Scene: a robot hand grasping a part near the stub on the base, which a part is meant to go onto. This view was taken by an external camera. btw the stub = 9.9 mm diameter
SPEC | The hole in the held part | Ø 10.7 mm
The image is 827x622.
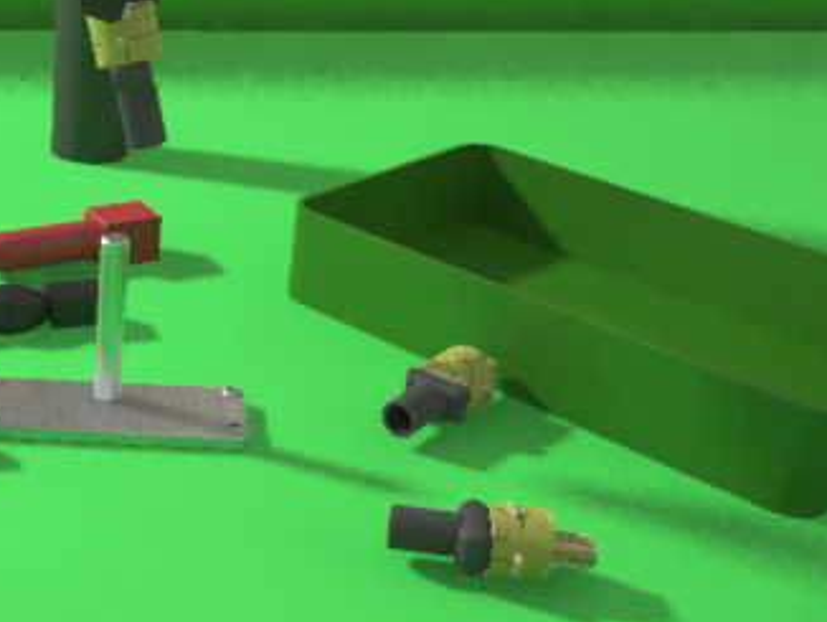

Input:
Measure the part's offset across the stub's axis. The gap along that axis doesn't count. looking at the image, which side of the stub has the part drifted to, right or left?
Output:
right
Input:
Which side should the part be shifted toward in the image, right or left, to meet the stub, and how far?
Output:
Left, 9.5 mm
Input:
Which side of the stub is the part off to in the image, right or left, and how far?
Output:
Right, 9.5 mm
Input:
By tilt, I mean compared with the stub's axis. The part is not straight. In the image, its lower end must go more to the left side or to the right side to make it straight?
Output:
left
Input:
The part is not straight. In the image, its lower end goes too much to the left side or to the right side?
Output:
right
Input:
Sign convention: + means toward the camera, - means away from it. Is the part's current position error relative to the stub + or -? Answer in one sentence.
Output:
The error is -.
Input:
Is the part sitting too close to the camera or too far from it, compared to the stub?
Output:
Too far
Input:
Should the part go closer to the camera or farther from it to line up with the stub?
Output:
Closer
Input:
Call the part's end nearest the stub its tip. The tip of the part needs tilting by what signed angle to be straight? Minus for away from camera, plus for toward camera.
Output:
-8.3°
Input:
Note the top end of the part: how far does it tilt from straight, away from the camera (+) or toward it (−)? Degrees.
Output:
8.3°
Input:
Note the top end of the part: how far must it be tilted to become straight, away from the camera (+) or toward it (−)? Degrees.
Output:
-8.3°
